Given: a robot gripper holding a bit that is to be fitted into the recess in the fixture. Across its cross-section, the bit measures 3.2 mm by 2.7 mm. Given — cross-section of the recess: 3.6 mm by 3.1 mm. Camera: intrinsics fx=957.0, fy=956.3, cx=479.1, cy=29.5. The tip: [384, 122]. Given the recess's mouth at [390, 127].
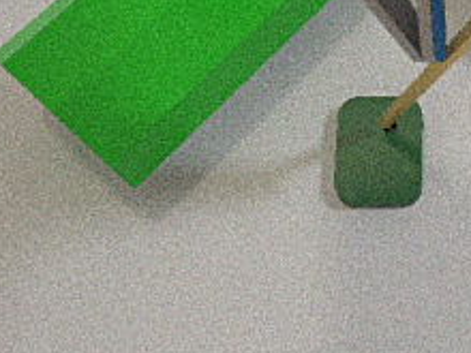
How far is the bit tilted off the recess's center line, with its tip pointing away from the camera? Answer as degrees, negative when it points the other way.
12.1

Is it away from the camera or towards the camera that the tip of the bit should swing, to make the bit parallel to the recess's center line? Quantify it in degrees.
Towards, 12.1°

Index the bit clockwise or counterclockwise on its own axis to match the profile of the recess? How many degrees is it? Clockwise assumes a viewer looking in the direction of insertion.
Hard to tell from this view: probably between 30.0° clockwise and 8.0° counterclockwise. A closer look or another angle would help.

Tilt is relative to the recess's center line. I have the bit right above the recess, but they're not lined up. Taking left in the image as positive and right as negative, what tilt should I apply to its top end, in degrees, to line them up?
14.1°

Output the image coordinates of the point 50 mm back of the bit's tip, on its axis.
[444, 60]

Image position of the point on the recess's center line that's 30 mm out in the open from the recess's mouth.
[378, 72]

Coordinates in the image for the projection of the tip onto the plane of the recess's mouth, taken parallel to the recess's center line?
[386, 131]
